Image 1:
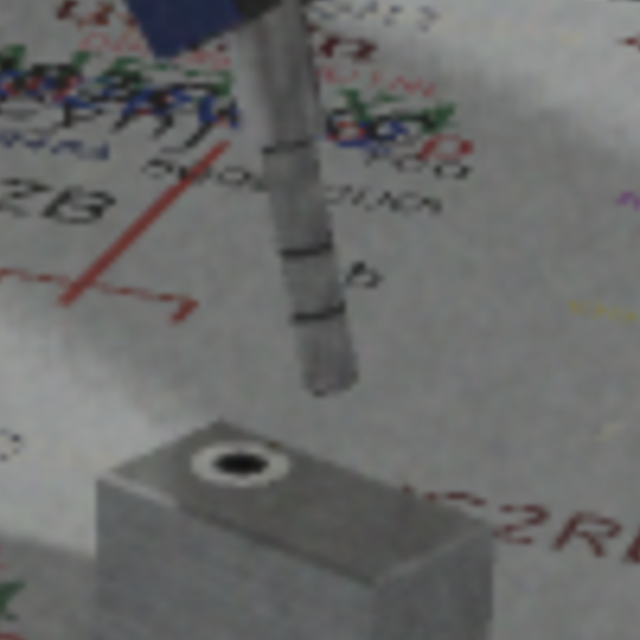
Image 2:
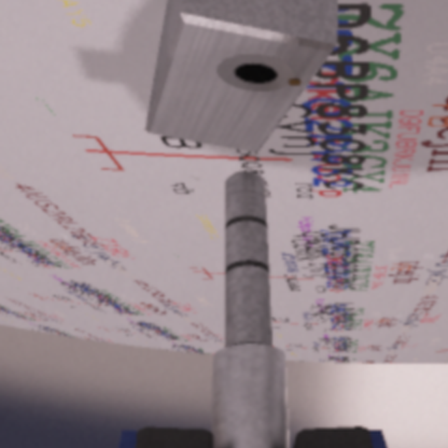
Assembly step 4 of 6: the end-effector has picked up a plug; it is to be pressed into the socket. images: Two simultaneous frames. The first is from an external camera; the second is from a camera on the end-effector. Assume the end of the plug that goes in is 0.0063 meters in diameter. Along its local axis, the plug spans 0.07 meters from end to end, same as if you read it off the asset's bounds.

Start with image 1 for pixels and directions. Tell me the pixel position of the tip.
(332, 390)

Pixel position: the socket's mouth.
(240, 464)

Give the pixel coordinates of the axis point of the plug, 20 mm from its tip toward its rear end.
(301, 223)

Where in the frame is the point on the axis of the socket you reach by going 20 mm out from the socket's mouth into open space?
(244, 309)

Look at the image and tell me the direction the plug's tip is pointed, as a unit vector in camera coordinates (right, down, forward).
[0.19, 0.96, 0.21]

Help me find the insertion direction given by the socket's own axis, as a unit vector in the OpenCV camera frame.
[0.00, 0.89, 0.45]

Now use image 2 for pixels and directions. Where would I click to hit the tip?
(244, 178)

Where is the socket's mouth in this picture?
(255, 73)

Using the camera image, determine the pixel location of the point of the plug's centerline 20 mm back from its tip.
(247, 292)

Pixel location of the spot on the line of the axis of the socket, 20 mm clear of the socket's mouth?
(243, 201)

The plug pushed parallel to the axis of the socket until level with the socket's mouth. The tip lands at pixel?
(251, 107)

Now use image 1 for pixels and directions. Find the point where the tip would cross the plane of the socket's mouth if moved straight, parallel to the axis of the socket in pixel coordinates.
(329, 487)

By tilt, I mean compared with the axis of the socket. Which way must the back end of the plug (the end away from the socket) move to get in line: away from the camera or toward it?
Toward it

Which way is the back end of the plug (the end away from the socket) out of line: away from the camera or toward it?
Away from the camera

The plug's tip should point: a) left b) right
a

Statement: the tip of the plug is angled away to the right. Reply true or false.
true

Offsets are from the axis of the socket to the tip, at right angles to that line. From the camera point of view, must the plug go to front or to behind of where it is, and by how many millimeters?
To behind, 5.7 mm

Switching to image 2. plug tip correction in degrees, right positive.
6

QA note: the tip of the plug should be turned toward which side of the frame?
Right
